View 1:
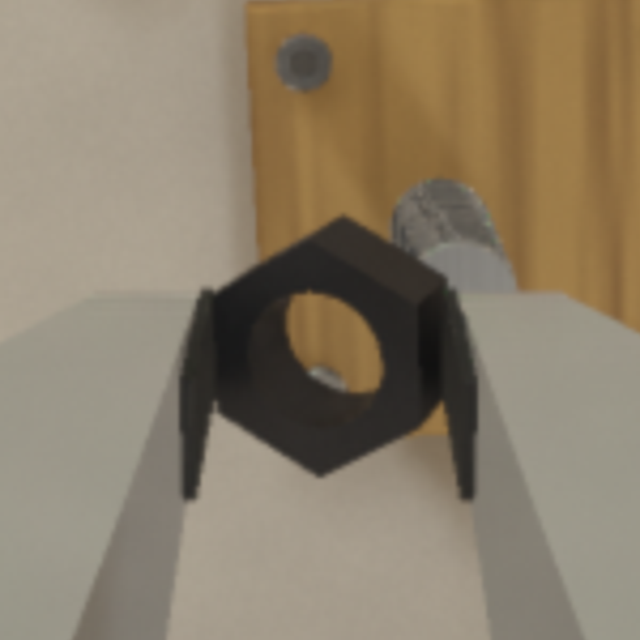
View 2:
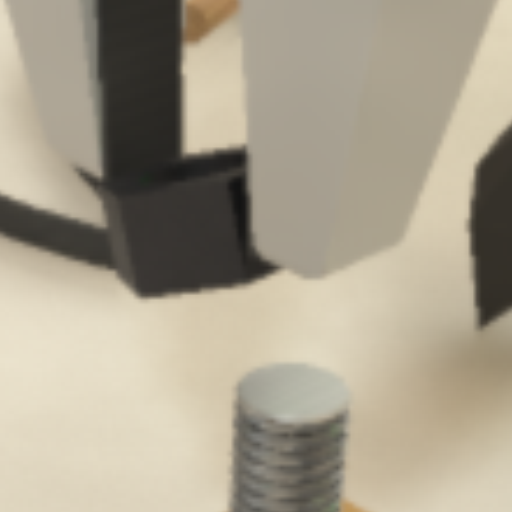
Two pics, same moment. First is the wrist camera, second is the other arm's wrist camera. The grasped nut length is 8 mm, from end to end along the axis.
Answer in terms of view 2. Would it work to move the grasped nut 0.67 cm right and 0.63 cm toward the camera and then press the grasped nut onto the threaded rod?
Not yet. Swing the grasped nut's rear end 14 degrees right and 13 degrees toward the camera, pivoting on its leading end. Then make that move, and slide it straight on.
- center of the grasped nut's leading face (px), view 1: (350, 328)
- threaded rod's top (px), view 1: (460, 298)
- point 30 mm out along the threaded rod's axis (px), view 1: (496, 422)
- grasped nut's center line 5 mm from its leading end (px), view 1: (329, 347)
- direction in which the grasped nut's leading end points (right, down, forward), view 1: [0.32, -0.18, 0.93]
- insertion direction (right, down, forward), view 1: [0.00, -0.18, 0.98]
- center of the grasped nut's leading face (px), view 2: (220, 267)
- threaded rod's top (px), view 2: (293, 389)
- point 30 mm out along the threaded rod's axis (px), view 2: (319, 32)
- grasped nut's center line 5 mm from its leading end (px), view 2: (208, 209)
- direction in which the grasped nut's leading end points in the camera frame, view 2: [0.22, 0.91, 0.35]
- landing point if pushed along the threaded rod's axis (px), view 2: (216, 349)
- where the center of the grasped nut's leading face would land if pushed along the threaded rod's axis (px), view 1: (348, 301)
